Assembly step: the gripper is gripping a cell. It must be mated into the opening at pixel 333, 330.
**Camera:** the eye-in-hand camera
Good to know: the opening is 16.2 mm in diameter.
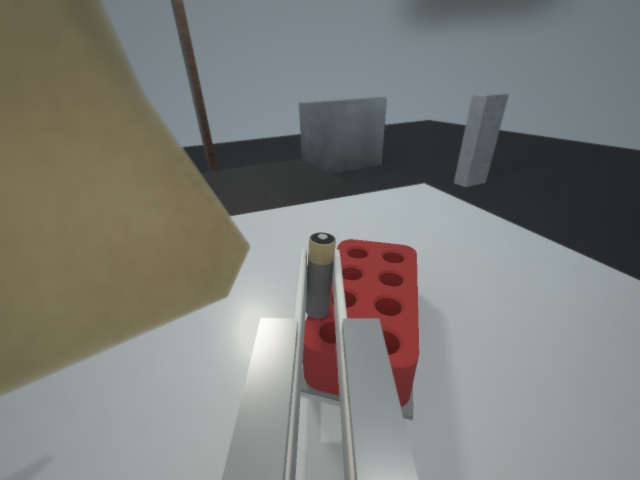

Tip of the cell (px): [317, 310]
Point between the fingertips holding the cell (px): [320, 265]
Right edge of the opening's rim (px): [347, 329]
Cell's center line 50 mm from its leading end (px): [322, 238]
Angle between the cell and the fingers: 92°
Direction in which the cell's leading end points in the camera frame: [-0.06, 0.88, 0.47]

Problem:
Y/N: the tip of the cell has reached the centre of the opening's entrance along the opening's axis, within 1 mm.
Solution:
Yes
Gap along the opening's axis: 0.8 mm
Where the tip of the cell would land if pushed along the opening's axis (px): [317, 311]
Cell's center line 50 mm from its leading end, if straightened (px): [313, 239]

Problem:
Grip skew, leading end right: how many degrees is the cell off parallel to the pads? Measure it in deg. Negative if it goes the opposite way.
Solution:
-4

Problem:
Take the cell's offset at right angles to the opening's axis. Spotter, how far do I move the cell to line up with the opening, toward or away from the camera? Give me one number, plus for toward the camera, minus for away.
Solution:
+15.1 mm

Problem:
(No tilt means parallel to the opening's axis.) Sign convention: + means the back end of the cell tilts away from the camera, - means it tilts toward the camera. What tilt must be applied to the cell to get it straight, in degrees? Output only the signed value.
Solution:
-2

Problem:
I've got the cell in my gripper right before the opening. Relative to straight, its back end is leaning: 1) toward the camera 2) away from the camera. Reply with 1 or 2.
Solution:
2
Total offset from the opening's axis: 17.8 mm
